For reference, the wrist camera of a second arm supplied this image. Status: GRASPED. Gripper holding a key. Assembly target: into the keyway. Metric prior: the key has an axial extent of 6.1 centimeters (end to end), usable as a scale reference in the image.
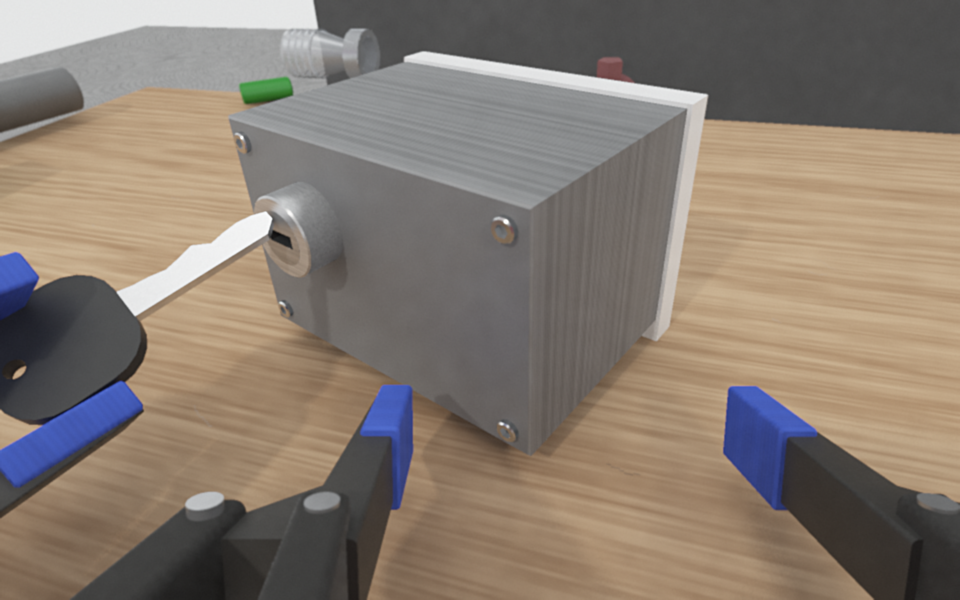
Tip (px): (269, 218)
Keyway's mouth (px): (280, 238)
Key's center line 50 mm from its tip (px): (49, 354)
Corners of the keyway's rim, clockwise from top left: (268, 227), (290, 237), (293, 249), (271, 239)
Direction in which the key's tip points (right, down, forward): [0.72, -0.57, 0.39]
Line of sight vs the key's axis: 79 degrees
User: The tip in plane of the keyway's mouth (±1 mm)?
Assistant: Yes
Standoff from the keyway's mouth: 0.5 mm
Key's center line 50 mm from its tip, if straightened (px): (26, 326)
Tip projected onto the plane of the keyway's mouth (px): (271, 217)
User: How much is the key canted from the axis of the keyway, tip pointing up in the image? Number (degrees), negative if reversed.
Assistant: +7
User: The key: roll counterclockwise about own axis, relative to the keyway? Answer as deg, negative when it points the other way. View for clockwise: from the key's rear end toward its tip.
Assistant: -24
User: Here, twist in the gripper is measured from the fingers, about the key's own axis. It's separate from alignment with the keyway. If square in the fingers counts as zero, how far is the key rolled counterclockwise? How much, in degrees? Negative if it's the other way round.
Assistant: +24
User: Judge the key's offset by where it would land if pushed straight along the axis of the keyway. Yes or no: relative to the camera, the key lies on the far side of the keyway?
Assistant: No
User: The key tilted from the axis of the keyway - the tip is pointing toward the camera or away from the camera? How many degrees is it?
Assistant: Toward, 15 degrees
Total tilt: 17 degrees
